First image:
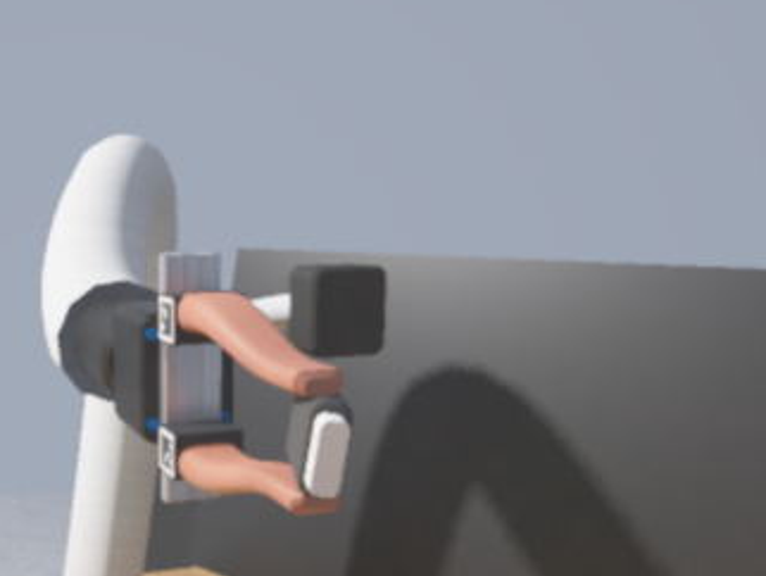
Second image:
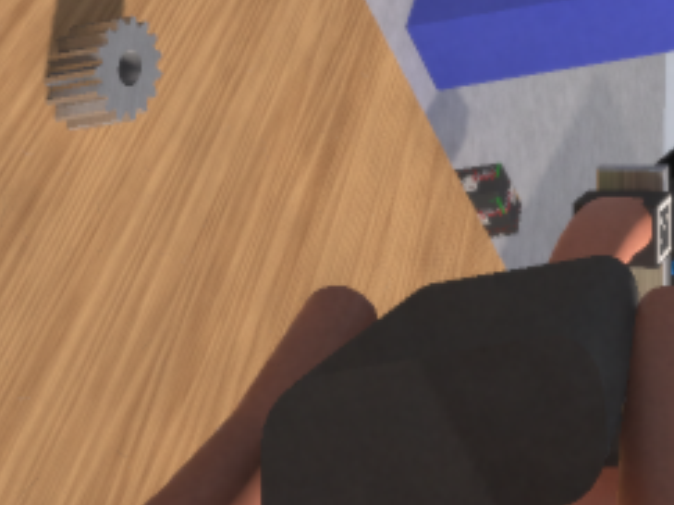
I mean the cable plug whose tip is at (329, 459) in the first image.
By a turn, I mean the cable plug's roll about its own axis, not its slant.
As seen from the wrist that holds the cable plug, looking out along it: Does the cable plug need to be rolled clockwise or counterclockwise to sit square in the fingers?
clockwise
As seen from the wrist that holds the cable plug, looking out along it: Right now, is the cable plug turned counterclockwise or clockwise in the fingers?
counterclockwise
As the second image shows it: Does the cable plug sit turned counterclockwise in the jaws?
yes
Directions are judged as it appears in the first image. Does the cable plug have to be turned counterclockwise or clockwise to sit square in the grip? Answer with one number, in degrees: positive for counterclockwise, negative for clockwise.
8.6
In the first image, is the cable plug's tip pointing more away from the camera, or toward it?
toward
